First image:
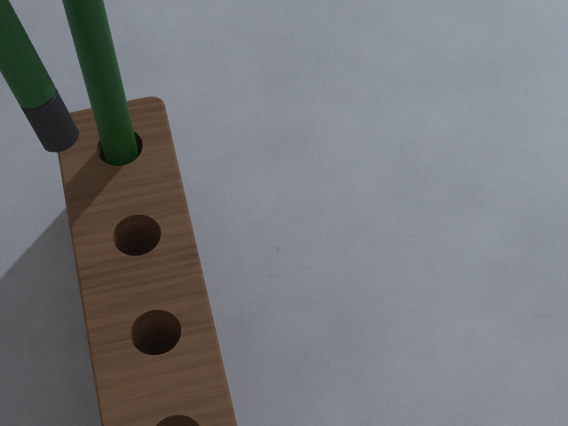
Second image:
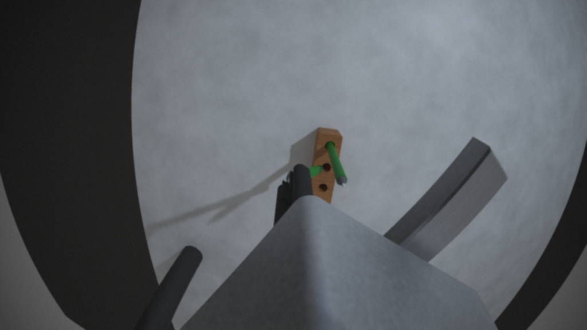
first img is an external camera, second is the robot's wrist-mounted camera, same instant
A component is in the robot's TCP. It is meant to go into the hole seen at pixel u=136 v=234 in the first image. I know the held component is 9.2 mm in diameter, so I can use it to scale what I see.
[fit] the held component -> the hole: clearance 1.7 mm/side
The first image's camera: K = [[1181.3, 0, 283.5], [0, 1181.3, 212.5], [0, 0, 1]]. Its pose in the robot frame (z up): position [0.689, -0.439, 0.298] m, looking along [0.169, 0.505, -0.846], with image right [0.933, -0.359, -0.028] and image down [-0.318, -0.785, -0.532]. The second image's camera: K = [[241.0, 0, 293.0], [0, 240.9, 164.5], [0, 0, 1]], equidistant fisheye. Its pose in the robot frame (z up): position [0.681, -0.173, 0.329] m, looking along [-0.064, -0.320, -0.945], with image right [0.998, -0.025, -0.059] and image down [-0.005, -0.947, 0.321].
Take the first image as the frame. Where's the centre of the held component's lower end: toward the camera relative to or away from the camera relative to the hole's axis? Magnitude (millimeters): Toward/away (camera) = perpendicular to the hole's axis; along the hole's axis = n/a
10 mm away
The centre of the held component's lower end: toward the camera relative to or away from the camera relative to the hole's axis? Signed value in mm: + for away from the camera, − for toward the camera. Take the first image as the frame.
10
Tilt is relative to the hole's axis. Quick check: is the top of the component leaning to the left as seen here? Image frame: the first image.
Yes.
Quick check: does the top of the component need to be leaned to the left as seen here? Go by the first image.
No.
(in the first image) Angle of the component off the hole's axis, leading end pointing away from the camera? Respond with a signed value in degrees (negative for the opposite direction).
-16.7
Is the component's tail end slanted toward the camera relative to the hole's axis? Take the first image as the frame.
no
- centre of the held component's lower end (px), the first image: (62, 141)
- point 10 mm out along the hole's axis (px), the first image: (131, 214)
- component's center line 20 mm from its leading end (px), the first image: (27, 77)
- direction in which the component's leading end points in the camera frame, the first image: [0.27, 0.68, 0.68]
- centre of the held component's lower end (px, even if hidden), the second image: (319, 168)
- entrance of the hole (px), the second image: (326, 167)
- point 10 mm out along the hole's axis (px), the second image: (327, 170)
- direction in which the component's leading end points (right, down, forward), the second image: [0.21, -0.03, 0.98]
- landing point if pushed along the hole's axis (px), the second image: (318, 159)
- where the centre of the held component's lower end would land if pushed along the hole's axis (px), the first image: (86, 216)
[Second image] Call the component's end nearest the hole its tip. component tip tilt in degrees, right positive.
5.7
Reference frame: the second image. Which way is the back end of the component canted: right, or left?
It's canted left.
